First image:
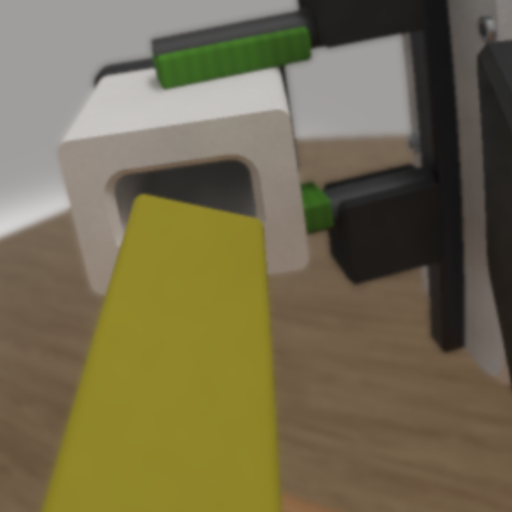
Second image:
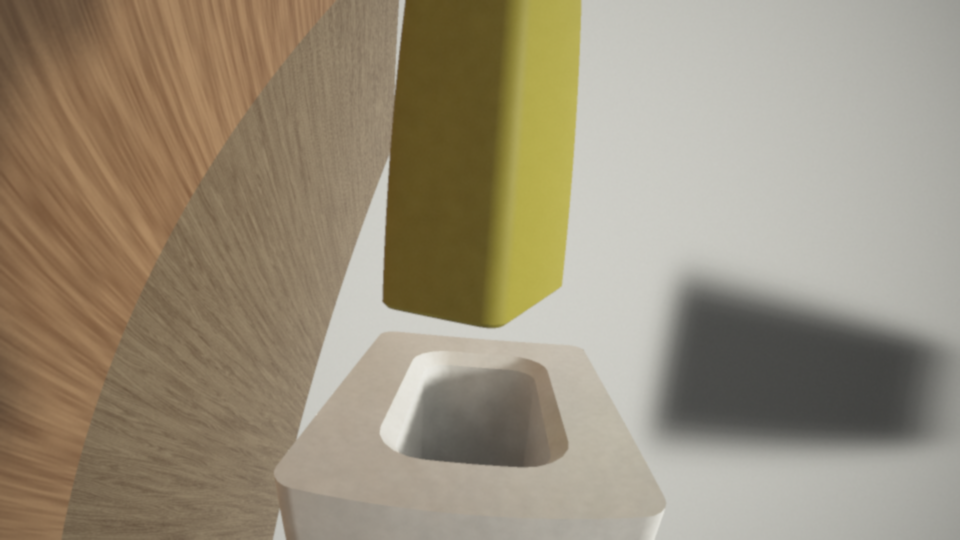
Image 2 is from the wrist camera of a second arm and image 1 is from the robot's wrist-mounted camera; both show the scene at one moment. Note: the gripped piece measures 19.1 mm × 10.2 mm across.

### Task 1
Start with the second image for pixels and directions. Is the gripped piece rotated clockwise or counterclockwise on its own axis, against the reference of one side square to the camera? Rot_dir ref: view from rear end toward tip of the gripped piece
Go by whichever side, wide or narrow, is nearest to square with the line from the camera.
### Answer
clockwise
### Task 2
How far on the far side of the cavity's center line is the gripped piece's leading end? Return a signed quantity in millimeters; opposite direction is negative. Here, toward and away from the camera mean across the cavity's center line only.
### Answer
-2
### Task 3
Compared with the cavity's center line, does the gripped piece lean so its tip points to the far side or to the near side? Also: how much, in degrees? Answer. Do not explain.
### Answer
0 deg
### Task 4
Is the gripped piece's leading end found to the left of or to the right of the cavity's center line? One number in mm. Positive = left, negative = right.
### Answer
0
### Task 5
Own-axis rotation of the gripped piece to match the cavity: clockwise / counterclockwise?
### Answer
counterclockwise
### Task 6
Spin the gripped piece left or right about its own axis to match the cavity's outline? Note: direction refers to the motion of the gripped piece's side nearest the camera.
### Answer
right
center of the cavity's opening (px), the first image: (185, 208)
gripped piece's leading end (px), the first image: (193, 236)
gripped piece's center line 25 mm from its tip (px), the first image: (182, 331)
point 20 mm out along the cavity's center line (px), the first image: (176, 268)
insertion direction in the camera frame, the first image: [0.06, -0.30, 0.95]
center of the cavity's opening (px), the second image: (477, 395)
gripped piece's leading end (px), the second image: (484, 296)
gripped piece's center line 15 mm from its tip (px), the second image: (497, 126)
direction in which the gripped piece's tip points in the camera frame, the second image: [-0.07, 0.98, 0.16]
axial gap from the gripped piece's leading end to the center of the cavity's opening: 11 mm
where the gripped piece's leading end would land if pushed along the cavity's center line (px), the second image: (476, 404)
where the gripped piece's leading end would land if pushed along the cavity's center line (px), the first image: (197, 206)
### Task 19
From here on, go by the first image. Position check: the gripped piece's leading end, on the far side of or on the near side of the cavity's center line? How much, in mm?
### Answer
0 mm
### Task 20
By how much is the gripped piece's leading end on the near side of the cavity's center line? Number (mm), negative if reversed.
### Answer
0
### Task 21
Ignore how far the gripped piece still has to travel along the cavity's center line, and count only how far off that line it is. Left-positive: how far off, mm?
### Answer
-2 mm
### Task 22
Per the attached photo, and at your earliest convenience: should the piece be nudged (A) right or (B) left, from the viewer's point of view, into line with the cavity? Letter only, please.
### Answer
B
